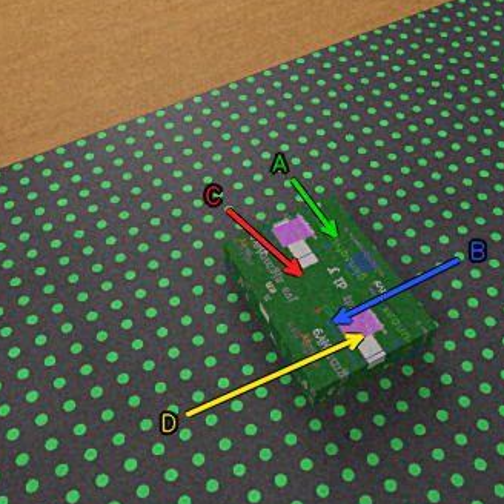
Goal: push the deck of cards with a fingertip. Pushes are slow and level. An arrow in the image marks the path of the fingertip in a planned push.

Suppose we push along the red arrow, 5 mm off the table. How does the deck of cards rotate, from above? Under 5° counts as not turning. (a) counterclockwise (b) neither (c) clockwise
b
